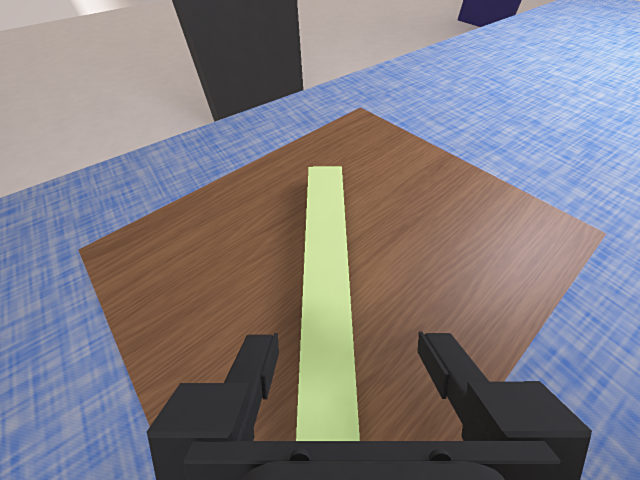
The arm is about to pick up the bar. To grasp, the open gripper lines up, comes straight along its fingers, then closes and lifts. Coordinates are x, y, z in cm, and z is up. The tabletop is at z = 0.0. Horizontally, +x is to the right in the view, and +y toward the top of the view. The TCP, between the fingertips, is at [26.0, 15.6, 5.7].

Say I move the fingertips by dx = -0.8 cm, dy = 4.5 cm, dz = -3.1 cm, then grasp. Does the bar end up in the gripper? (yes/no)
no

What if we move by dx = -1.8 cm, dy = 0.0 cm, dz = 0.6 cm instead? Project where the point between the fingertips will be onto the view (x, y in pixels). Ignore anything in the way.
[309, 338]

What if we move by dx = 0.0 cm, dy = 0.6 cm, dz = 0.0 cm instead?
[347, 329]

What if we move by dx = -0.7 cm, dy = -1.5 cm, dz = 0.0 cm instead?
[333, 375]

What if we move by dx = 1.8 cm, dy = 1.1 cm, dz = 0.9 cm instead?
[385, 312]
